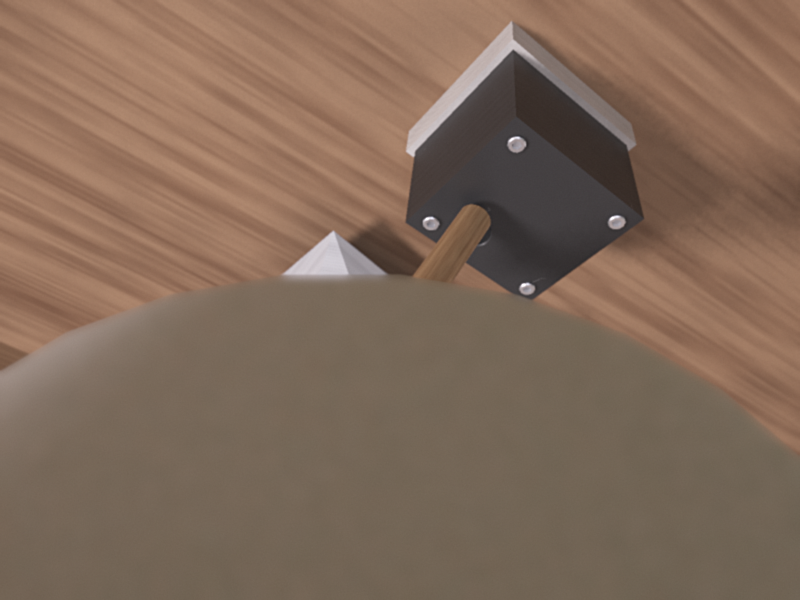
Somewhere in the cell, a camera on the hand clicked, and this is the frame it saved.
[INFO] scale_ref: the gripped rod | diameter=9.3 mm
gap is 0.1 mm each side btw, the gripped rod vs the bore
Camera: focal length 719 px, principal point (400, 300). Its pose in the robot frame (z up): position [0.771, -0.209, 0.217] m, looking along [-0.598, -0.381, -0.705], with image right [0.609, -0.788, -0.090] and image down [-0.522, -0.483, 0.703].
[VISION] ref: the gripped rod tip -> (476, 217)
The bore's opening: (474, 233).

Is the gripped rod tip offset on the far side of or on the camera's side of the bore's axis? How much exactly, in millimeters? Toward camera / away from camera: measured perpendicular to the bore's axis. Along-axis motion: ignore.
camera's side, 9 mm
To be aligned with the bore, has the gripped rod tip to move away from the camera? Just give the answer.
yes
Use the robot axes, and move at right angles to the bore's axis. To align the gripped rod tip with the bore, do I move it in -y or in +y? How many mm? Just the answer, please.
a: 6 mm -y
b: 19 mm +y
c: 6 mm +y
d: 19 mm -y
a
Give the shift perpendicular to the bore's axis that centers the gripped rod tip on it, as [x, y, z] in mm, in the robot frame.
[-7.2, -5.8, 0.0]
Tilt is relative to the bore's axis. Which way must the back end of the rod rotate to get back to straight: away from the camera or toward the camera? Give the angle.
Away from the camera, 2°
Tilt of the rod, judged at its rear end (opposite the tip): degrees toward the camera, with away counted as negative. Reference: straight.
2°
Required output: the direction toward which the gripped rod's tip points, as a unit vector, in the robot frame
[0.21, -0.30, -0.93]
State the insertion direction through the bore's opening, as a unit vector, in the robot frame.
[0.00, 0.00, -1.00]
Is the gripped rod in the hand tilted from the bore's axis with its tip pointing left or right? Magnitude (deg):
right, 21°
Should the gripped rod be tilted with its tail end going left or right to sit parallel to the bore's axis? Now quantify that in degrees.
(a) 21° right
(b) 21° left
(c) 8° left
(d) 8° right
a
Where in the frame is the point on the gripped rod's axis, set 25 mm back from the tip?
(439, 269)
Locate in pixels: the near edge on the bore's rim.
(474, 220)
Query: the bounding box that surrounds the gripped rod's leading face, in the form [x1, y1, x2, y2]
[463, 205, 489, 228]
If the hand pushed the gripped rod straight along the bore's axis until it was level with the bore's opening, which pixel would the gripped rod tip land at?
(476, 208)
